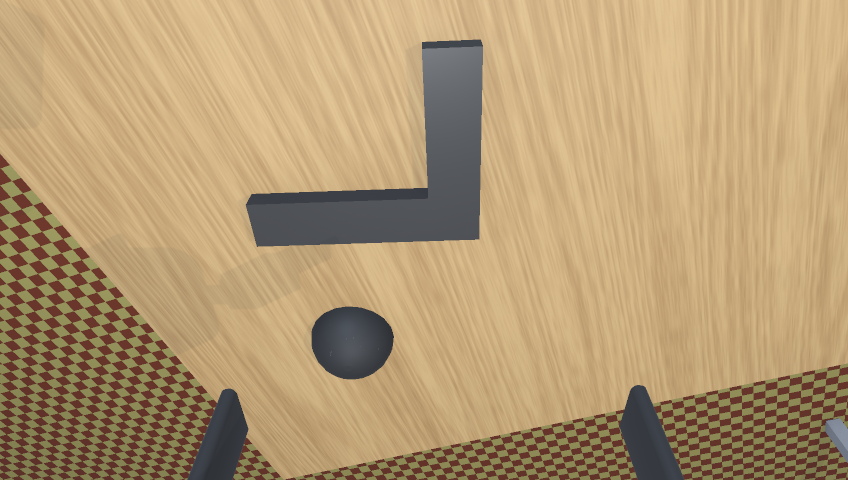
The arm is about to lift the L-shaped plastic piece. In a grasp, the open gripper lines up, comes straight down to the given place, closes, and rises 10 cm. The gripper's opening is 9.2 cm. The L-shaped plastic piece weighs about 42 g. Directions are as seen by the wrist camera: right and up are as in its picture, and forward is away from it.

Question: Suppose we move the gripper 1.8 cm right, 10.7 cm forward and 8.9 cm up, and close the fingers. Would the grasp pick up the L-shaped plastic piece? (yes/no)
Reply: yes

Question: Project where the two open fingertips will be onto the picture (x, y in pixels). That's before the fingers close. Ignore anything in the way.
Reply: [365, 130] and [574, 127]

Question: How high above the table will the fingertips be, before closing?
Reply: 0.7 cm
